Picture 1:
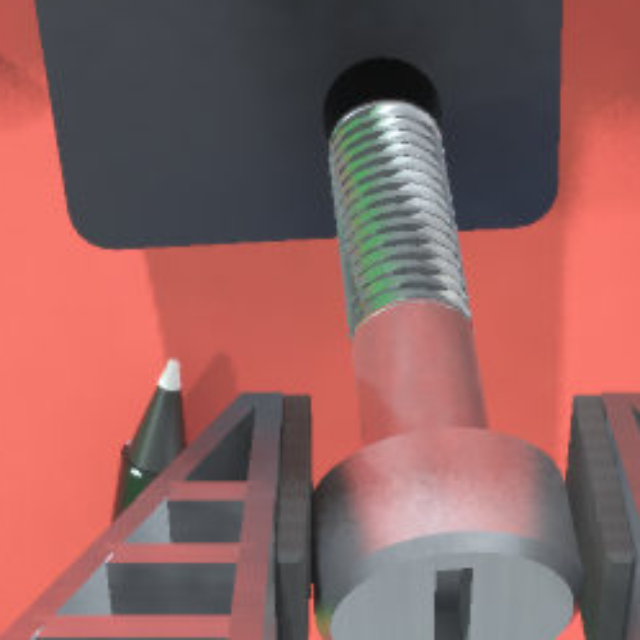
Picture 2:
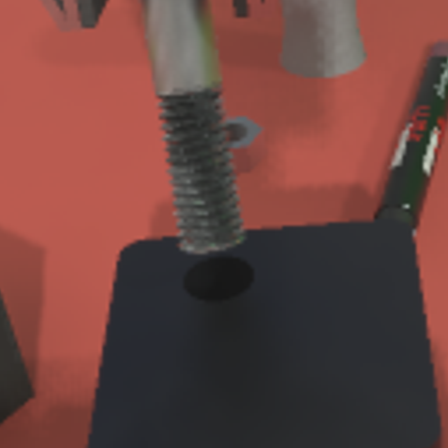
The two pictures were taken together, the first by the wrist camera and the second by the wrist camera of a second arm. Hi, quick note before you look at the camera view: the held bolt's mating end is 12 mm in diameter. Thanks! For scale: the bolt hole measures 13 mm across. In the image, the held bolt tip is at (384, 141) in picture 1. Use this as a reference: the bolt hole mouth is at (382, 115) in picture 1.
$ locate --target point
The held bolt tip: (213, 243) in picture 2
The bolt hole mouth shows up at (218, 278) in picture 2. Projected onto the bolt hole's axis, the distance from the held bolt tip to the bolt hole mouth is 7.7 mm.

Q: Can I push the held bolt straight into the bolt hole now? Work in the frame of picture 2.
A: No. Tilt the held bolt's back end 21.4° closer to the camera, pivoting on its tip. Then slide it straight in.
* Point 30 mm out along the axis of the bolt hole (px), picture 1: (393, 227)
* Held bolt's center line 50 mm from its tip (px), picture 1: (439, 534)
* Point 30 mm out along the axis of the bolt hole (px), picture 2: (194, 135)
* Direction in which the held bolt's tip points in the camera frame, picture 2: [0.12, 0.91, 0.40]
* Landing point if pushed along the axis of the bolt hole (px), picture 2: (219, 278)
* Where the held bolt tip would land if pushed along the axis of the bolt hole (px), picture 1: (381, 115)
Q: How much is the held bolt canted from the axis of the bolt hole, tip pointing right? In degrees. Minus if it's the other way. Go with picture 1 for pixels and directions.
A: -1.4
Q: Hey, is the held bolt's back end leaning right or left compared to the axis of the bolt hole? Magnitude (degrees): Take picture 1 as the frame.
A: Right, 1.4°
